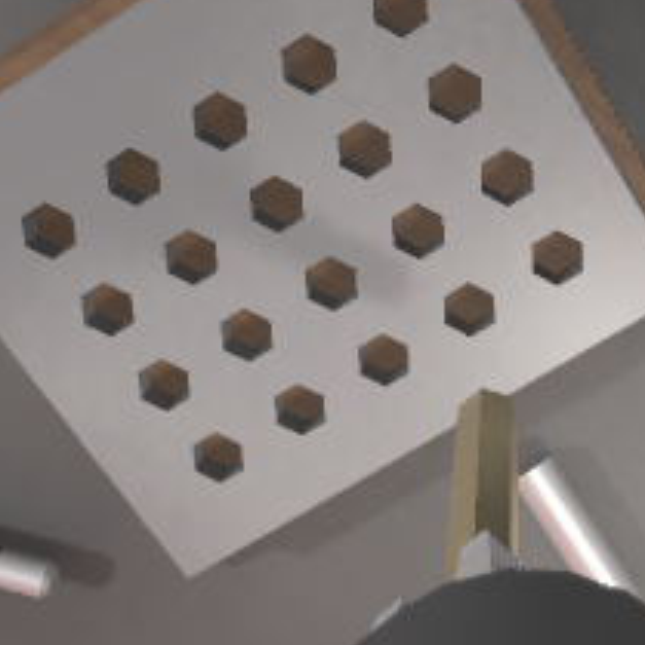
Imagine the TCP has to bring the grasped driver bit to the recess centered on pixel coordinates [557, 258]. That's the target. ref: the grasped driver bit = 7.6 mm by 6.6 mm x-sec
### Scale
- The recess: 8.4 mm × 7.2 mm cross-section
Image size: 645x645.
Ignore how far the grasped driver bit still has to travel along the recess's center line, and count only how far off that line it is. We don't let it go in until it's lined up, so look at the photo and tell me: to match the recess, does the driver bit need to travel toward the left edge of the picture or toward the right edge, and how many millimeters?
Toward the right edge, 10 mm
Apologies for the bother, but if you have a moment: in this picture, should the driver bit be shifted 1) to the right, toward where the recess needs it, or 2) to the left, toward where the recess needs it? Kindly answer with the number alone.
1
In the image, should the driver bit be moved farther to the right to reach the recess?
Yes
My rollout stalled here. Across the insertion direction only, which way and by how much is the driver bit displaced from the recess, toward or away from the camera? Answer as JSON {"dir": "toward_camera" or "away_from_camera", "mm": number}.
{"dir": "away_from_camera", "mm": 10}
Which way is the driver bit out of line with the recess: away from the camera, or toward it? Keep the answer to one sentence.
It is out of line away from the camera.
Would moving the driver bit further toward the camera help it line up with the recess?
Yes
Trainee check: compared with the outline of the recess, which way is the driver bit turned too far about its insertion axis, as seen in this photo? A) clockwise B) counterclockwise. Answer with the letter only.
B
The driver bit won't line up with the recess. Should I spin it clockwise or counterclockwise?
Spin it 10° clockwise.
